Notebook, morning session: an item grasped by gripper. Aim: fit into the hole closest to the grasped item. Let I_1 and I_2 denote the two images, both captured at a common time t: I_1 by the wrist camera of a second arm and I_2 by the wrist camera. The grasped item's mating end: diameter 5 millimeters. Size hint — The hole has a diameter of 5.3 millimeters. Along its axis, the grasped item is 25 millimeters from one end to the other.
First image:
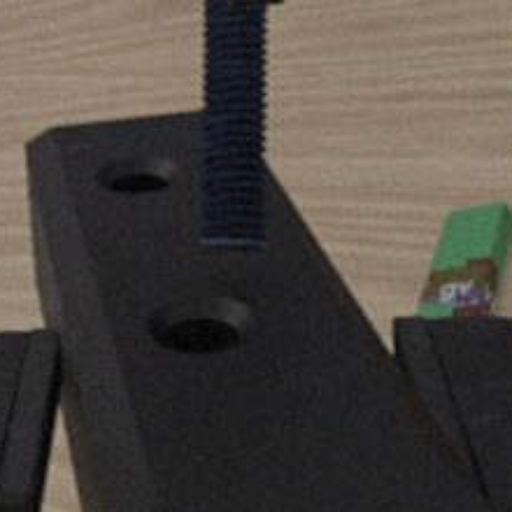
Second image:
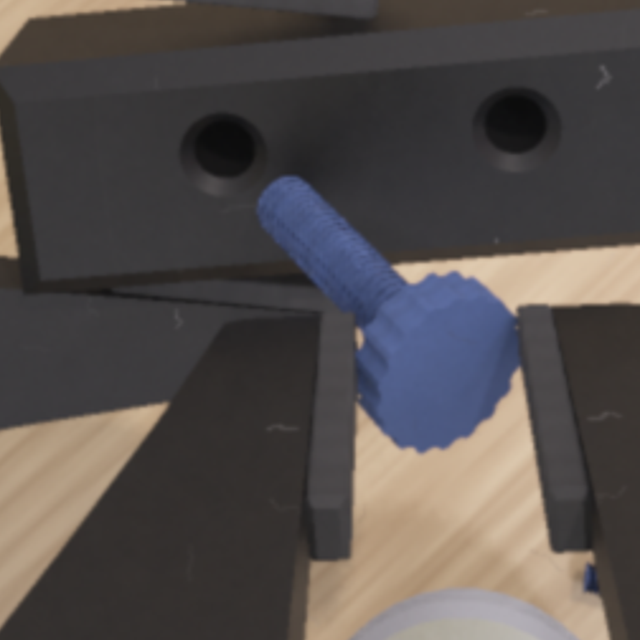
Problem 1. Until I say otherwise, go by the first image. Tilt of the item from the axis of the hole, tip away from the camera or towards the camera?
towards

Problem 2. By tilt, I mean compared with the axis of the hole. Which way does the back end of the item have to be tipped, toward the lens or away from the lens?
Toward the lens

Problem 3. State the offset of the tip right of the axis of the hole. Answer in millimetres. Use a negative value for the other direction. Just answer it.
+2.5

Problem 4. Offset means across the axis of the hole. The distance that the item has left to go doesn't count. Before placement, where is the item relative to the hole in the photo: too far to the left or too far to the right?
It's too far to the right.

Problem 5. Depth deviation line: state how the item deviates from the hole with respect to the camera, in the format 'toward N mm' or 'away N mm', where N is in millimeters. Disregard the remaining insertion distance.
away 5.4 mm
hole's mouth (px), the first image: (200, 323)
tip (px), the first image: (233, 247)
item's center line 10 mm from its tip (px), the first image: (234, 107)
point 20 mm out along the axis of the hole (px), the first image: (187, 42)
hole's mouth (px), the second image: (223, 154)
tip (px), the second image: (282, 202)
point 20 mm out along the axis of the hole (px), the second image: (192, 266)
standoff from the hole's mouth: 2.7 mm
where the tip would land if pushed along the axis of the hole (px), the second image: (284, 189)
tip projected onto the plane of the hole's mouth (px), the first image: (234, 282)

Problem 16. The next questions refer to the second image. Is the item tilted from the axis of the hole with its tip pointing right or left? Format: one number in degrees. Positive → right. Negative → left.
-32
